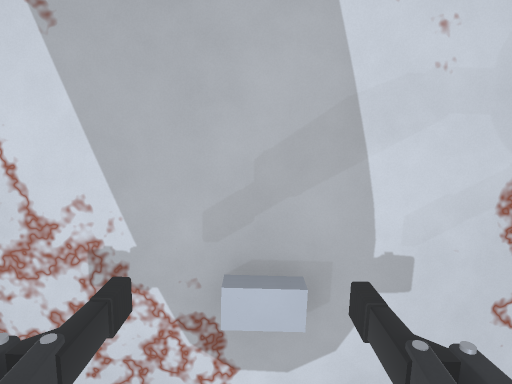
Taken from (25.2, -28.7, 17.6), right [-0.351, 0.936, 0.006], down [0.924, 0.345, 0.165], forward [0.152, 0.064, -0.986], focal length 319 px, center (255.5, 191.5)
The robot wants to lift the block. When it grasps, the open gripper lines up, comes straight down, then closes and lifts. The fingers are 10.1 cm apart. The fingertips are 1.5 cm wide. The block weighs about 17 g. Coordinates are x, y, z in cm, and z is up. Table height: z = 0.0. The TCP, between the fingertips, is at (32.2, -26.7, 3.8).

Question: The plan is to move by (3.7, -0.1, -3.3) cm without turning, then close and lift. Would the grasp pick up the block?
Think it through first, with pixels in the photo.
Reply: Open fingertips: (132, 321) and (306, 324)
Their height above the table: 0.5 cm
Way in: clear.
The fingers overlap it by 1.2 cm from their tips.
They meet a corner or a slope.
That's too steep for friction to hold.
Answer: No
